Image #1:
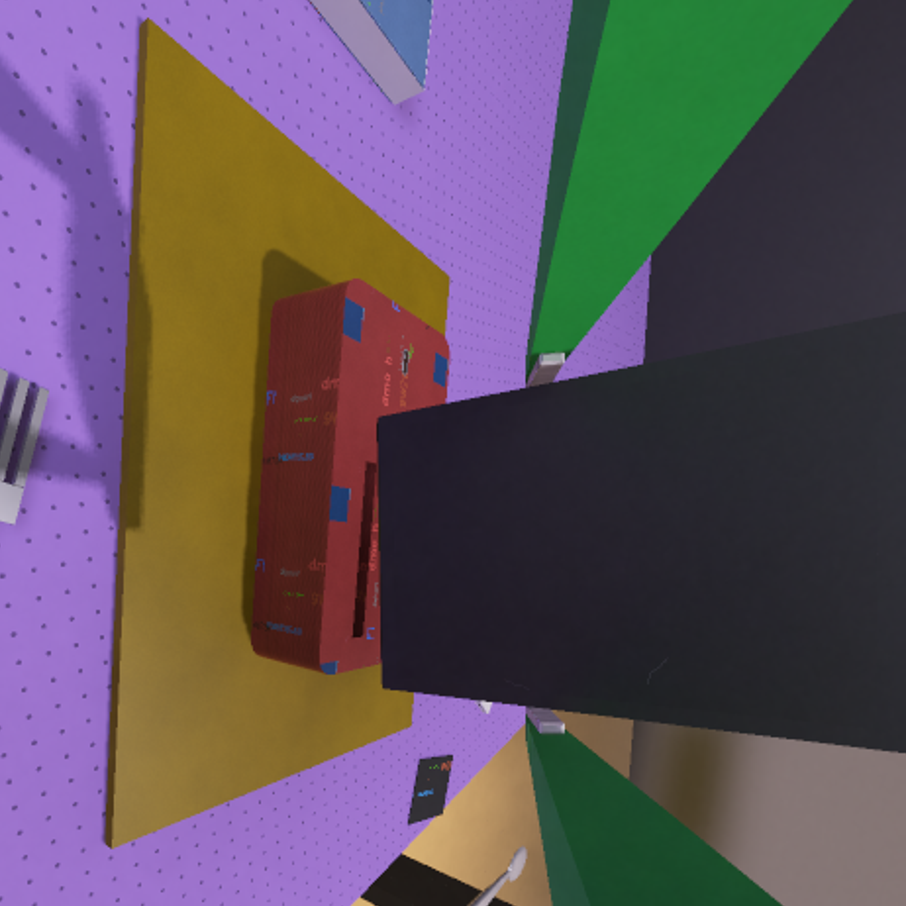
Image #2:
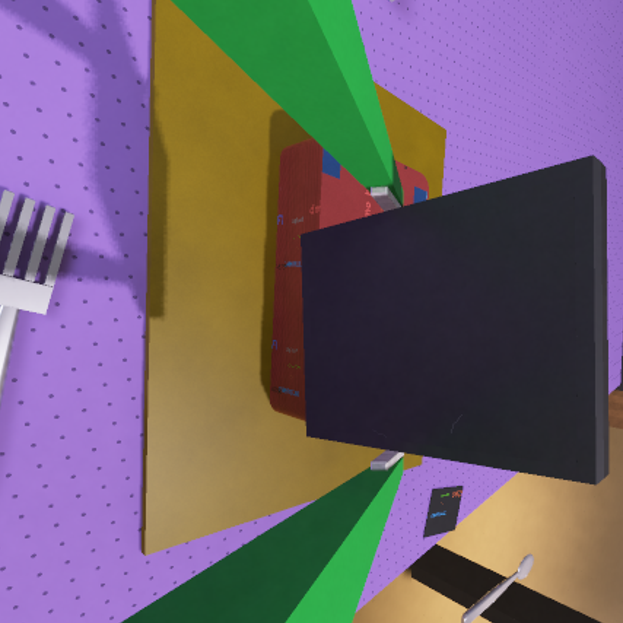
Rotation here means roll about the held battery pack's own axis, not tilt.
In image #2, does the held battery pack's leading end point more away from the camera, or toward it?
away
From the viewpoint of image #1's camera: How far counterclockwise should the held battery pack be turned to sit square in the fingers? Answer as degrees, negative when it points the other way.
-2
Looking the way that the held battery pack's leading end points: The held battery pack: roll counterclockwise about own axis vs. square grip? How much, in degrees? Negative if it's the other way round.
2
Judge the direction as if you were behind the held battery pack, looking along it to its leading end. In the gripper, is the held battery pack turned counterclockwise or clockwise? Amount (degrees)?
counterclockwise, 2°
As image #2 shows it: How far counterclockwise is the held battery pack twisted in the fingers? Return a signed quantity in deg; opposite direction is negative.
2
